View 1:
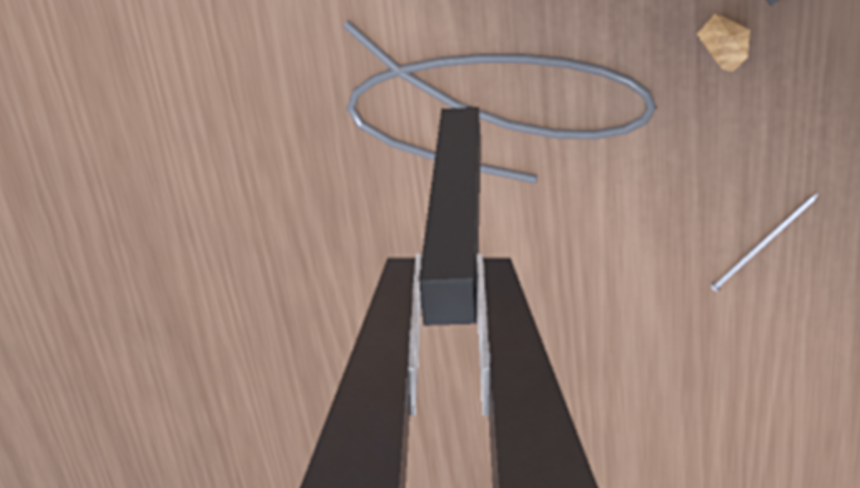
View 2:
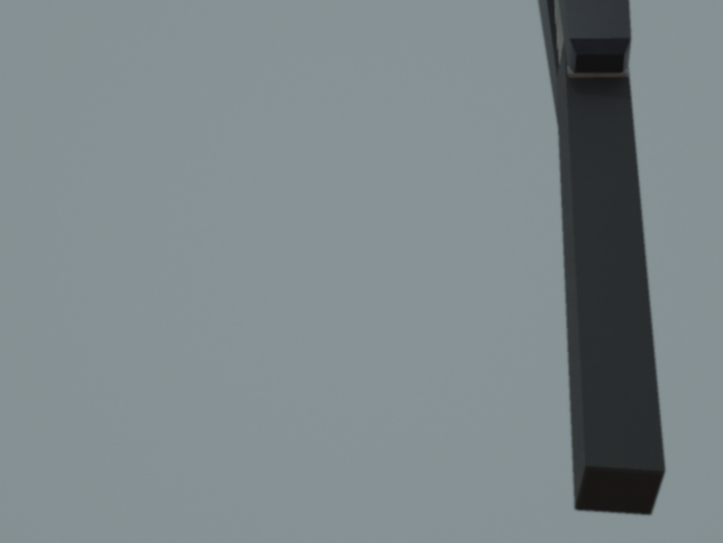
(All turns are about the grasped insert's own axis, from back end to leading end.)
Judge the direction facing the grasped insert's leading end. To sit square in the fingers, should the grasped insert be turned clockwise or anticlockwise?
Anticlockwise

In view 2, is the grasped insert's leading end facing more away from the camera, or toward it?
Toward

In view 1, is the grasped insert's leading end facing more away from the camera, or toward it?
Away
